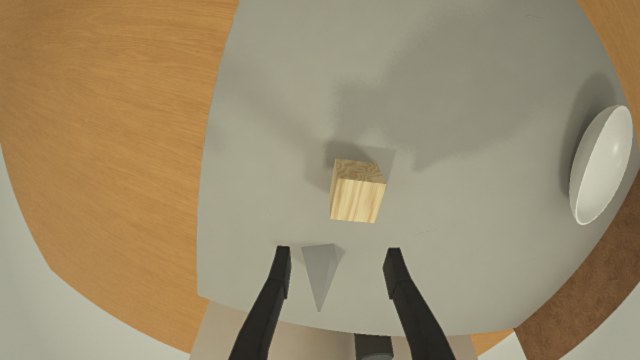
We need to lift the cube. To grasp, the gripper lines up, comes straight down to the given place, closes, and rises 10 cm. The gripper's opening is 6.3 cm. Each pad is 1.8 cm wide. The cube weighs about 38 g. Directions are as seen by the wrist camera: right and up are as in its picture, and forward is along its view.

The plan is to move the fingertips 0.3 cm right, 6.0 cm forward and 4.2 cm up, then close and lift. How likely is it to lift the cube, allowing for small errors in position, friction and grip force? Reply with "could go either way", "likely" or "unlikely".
unlikely

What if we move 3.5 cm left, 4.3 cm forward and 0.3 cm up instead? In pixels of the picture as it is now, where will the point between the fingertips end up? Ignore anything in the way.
[292, 239]

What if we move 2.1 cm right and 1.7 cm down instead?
[367, 280]
